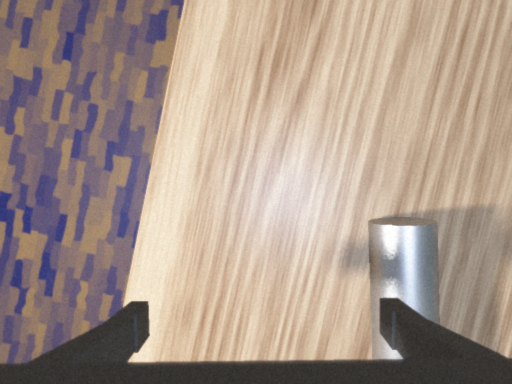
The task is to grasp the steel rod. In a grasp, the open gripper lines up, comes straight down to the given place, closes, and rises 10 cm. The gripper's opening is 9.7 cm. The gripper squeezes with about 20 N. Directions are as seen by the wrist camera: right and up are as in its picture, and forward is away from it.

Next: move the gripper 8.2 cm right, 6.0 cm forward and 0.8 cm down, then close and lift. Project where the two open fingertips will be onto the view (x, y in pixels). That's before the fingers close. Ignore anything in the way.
(317, 295) and (481, 293)

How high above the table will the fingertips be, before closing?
1.3 cm

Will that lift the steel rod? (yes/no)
yes
